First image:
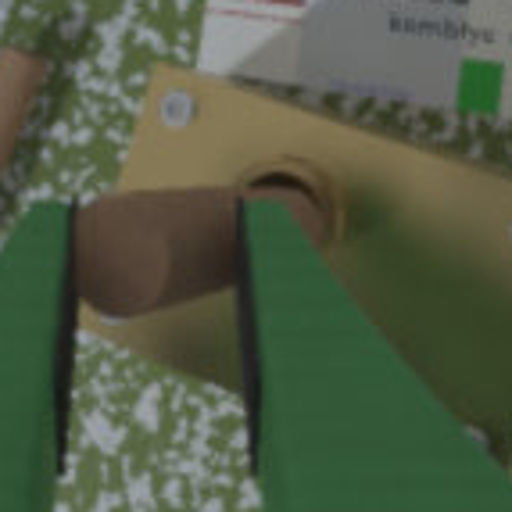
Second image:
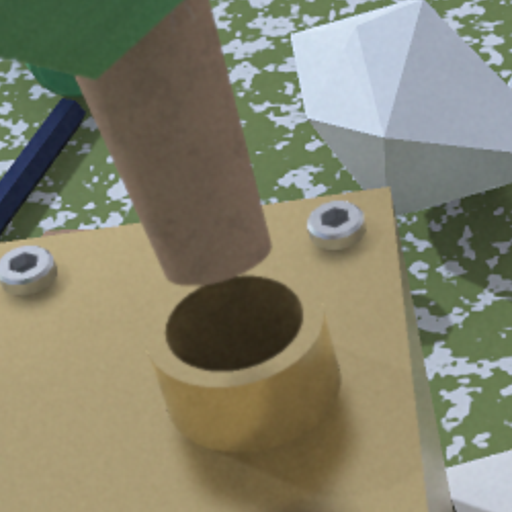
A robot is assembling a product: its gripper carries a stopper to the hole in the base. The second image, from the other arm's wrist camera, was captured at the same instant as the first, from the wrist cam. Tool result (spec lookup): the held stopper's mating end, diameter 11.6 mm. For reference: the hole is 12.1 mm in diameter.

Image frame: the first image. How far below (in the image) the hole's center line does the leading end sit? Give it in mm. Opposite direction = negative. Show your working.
Leading end at (288, 225), hole at (278, 217)
Gap along the axis ≈ 9.6 mm
Pushed straight in, it lands at (300, 219)
Its miss has a component of 1.8 px down in the image
Scale that way ≈ 7.56 px/mm
Offset = 1.8 / 7.56 = 0.2 mm
So: 0.2

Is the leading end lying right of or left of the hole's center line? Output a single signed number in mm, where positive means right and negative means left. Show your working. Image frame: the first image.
Leading end at (288, 225), hole at (278, 217)
Gap along the axis ≈ 9.6 mm
Pushed straight in, it lands at (300, 219)
Its miss has a component of 21.1 px right
Scale that way ≈ 7.35 px/mm
Offset = 21.1 / 7.35 = 2.9 mm
So: 2.9

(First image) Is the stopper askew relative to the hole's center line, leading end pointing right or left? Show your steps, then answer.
Leading end at (288, 225)
30 mm back along its center line: (163, 247)
If it were straight, that would be at (242, 250)
The difference has a component of 81.9 px left
At about 9.37 px/mm, that's 81.9 / 9.37 = 8.7 mm
Its back end leans asin(8.7 / 30) = 17° that way, so its leading end points right
So: right

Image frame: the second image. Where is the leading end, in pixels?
(218, 259)

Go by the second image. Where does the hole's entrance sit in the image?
(234, 322)

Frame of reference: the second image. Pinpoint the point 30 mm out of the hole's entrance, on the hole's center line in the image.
(148, 29)

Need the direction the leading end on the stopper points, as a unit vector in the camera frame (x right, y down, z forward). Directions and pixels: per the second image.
[0.19, 0.79, 0.58]

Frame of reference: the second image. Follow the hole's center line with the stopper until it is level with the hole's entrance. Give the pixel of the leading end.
(243, 343)

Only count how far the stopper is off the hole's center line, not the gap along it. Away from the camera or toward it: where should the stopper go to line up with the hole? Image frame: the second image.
Away from it

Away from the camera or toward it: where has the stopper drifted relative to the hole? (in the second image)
Toward it
